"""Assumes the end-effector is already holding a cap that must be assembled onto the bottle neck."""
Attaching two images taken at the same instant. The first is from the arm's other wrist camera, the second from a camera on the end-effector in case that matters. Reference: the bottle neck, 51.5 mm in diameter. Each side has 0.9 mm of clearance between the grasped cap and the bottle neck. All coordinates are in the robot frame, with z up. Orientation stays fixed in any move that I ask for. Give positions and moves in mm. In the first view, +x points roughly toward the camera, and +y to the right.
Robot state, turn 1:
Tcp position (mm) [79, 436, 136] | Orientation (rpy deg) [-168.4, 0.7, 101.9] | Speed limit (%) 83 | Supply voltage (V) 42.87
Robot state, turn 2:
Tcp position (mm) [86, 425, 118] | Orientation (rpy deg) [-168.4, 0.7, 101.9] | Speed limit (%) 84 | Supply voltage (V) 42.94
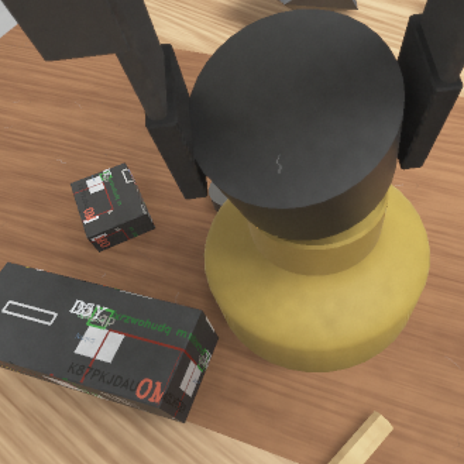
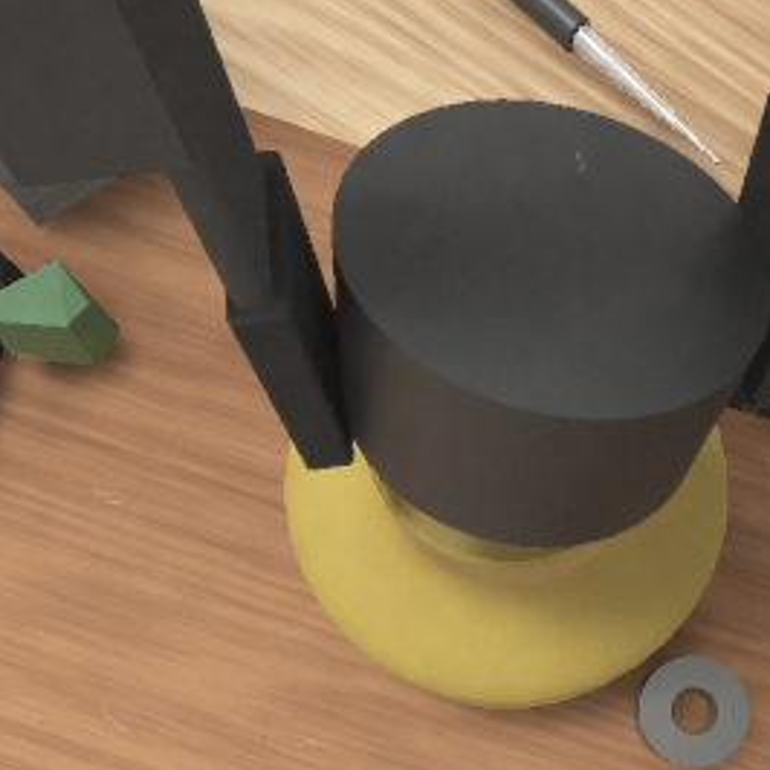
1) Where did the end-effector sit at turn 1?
[79, 436, 136]
